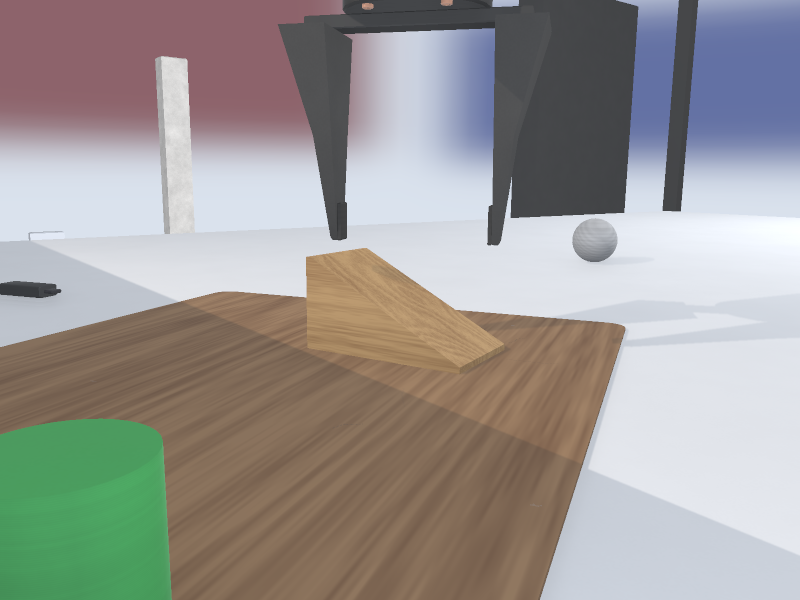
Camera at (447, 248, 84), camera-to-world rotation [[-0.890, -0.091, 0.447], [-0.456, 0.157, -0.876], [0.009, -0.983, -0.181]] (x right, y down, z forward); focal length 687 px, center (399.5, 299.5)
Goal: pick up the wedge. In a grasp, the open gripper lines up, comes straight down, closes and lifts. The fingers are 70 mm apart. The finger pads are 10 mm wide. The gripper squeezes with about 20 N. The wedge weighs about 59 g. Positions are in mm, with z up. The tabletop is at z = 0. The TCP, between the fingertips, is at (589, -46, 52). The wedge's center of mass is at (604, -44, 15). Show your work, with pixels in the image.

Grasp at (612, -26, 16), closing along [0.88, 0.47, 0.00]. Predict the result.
Open fingertips: (278, 317) and (426, 318)
Their height above the table: 16 mm
Way in: a finger hits the wedge at (426, 310).
Answer: A finger hits the wedge on the way in.
